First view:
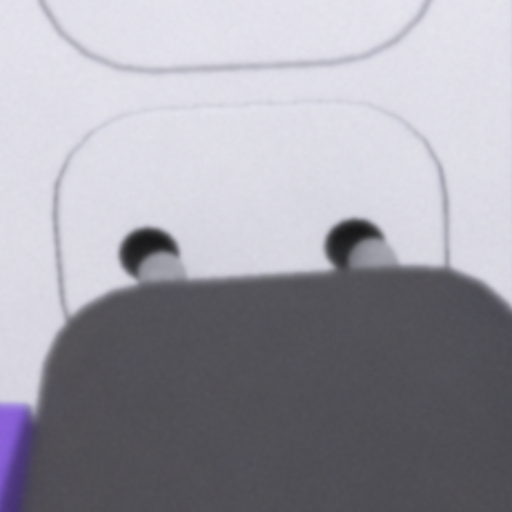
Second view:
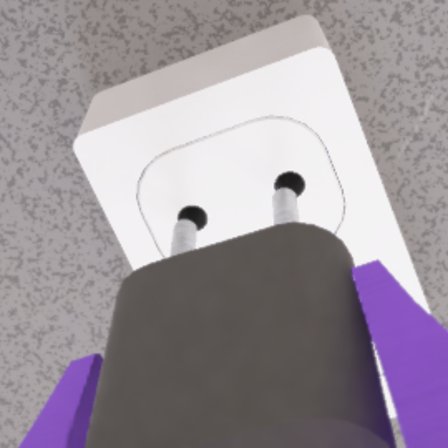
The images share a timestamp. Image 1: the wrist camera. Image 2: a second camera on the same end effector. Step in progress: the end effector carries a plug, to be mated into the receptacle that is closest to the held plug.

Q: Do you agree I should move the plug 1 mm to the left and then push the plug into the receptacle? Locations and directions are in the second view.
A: No. That move goes the wrong way. Swing the plug's back end 4.4 degrees toward the viewer, pivoting on its leading end. Move the plug 1 mm to the right. Then guide it straight in.
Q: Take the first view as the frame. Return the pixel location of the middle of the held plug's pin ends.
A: [267, 266]
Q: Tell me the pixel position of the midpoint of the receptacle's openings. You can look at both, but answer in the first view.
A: [251, 250]
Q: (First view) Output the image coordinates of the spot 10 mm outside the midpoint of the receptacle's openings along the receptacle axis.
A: [253, 308]
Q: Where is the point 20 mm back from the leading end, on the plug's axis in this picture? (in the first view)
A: [285, 381]
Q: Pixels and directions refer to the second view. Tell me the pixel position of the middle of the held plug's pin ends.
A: [233, 212]
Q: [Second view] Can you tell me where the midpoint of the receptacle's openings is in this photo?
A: [240, 202]
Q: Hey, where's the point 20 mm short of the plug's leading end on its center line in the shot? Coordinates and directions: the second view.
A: [233, 287]
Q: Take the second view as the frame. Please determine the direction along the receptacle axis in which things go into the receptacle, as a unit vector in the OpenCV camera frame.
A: [0.04, -0.31, 0.95]
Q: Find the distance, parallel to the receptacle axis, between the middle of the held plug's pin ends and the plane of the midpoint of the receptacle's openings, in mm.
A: 3 mm
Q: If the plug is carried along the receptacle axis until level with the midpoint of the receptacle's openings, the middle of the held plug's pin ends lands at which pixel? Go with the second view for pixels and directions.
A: [233, 204]
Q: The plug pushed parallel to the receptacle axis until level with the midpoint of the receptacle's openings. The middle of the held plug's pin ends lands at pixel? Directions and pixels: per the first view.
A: [266, 249]
